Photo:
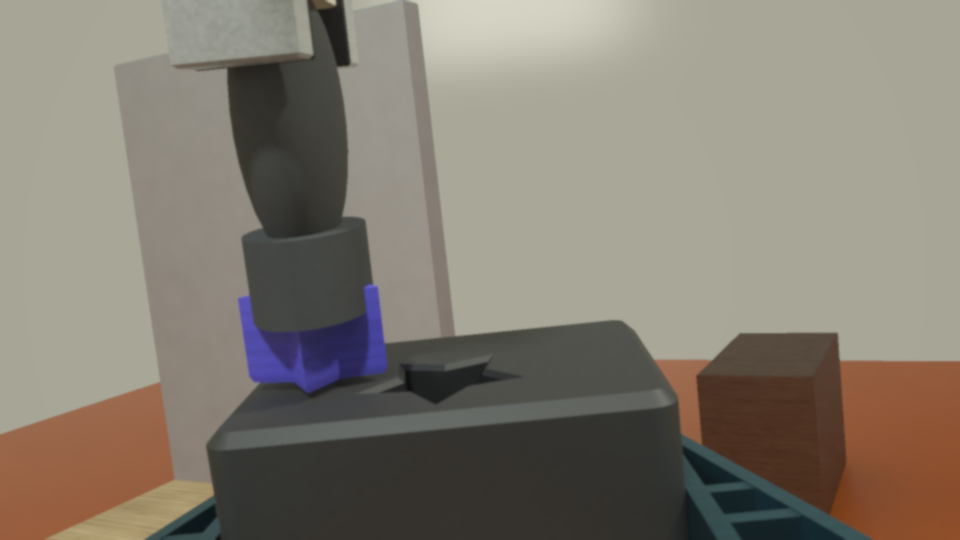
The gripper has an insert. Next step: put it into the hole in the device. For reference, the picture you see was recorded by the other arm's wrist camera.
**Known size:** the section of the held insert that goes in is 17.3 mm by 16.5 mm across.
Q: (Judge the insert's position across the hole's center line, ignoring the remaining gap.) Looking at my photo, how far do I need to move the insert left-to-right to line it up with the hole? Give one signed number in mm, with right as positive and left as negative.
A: +14 mm
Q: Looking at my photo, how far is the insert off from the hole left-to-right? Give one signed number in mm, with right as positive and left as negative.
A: -14 mm
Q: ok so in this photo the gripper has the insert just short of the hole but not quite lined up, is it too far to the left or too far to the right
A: too far to the left
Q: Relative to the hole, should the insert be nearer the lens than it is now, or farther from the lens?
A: Nearer
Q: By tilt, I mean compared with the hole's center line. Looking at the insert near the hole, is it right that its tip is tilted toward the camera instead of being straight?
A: No
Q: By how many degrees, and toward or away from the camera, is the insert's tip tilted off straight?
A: 2 degrees, away from the camera.
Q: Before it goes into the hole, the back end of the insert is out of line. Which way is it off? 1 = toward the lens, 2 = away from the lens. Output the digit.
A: 1
